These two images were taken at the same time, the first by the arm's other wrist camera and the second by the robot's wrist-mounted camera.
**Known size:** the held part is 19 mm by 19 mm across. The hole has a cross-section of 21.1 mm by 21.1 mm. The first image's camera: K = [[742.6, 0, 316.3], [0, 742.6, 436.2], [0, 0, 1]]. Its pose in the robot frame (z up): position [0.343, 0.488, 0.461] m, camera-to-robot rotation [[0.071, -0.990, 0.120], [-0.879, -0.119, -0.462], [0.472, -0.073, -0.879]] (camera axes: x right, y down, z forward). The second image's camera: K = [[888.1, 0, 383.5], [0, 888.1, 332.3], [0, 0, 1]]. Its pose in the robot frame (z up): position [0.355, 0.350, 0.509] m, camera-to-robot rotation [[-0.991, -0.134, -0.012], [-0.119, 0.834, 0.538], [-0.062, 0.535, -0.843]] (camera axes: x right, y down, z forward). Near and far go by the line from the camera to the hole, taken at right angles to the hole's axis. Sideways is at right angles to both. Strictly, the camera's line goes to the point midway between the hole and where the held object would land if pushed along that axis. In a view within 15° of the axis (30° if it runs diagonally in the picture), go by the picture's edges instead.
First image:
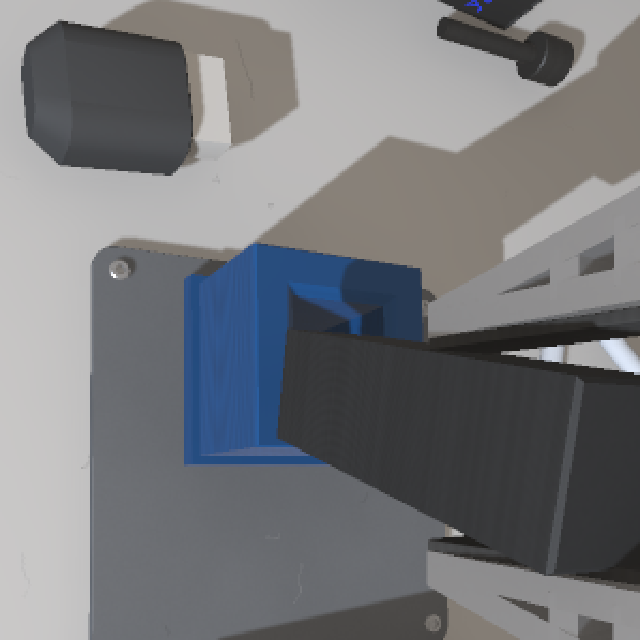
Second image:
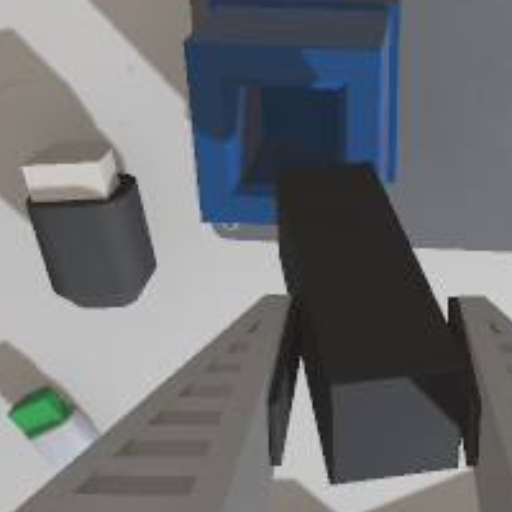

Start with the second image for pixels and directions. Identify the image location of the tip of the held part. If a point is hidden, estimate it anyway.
(323, 207)
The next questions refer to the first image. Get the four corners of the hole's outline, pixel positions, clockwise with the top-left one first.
(297, 292), (388, 303), (391, 405), (298, 401)
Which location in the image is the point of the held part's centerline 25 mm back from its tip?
(403, 408)
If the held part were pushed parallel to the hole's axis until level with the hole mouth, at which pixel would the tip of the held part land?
(302, 393)
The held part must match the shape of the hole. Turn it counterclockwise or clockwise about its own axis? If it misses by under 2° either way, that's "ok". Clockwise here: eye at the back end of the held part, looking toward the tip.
ok
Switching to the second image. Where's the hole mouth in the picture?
(285, 141)
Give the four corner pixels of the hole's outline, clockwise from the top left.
(230, 88), (336, 92), (337, 191), (238, 187)
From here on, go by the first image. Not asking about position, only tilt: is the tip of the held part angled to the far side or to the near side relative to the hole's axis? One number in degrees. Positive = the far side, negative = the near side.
7
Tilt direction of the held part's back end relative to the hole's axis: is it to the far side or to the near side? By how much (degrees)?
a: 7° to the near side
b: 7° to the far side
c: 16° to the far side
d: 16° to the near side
a
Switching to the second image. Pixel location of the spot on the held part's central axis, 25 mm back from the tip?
(344, 270)
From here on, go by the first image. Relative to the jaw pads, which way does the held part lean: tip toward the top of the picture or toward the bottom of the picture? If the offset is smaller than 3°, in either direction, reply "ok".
up
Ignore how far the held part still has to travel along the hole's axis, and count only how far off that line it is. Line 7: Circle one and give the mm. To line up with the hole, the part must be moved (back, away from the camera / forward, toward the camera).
Back, away from the camera, 12.0 mm
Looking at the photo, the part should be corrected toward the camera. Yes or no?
No
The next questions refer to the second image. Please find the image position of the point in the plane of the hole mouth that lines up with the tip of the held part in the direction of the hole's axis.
(329, 187)
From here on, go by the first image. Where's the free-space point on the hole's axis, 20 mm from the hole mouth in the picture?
(403, 330)
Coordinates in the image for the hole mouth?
(345, 350)
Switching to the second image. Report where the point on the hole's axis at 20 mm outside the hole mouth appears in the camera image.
(268, 179)
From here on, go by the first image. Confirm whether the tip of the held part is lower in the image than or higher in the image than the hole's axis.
lower
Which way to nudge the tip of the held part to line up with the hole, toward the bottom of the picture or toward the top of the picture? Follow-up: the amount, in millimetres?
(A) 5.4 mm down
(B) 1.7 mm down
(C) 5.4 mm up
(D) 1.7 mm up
C
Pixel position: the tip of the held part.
(329, 385)
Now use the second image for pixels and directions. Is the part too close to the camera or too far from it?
Too far
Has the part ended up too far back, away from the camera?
Yes
